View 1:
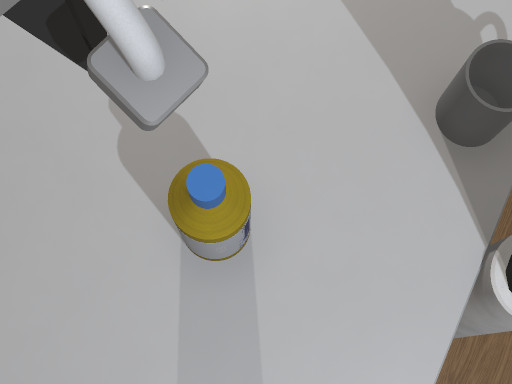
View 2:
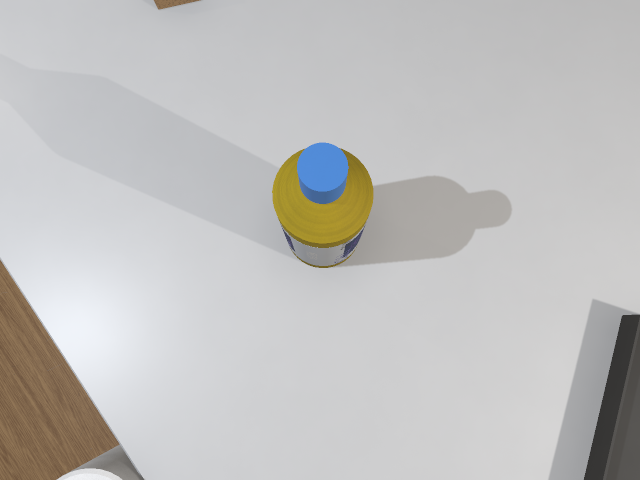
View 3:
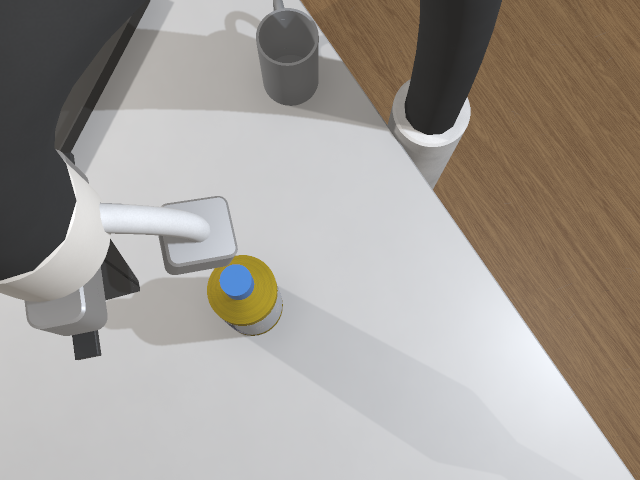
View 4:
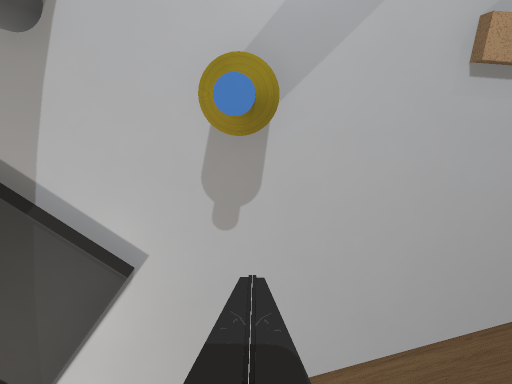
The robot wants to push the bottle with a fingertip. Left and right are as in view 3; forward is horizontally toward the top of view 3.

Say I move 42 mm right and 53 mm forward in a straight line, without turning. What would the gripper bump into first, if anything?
Nothing
